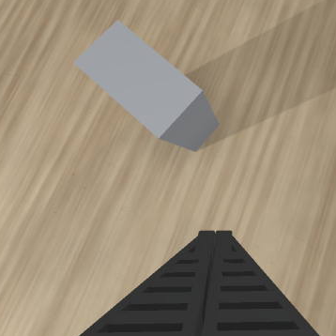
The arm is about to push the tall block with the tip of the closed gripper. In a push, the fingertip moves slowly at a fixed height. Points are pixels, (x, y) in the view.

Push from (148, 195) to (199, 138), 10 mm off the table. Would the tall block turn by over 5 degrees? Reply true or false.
true
